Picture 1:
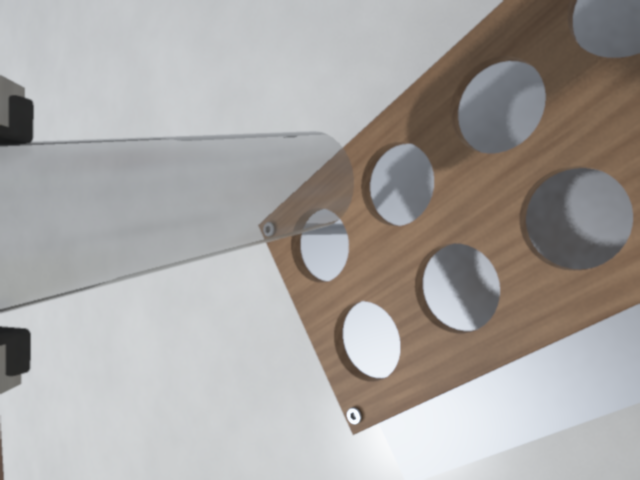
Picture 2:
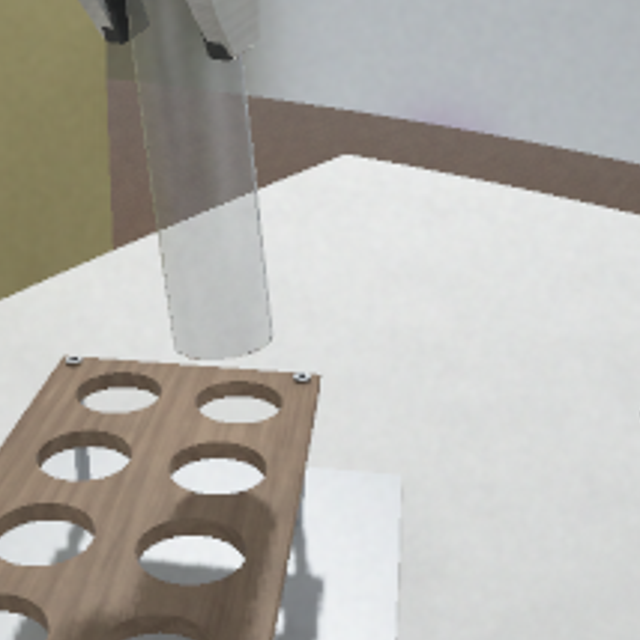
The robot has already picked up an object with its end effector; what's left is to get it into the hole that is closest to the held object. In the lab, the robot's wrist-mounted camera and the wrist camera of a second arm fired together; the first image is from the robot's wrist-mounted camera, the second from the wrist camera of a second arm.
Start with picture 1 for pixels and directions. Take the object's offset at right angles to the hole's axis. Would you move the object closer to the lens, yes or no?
Yes
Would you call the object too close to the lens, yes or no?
No
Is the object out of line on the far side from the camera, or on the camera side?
On the far side from the camera, 3.3 mm.
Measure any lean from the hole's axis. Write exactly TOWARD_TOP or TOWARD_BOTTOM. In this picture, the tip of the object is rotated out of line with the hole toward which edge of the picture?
TOWARD_TOP
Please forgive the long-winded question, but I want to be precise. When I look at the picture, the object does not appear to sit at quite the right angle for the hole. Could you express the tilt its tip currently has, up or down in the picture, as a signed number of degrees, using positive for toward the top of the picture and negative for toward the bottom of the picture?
+9°
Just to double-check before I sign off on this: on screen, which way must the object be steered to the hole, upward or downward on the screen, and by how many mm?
Upward, 1.4 mm
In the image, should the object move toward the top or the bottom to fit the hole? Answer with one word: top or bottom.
top
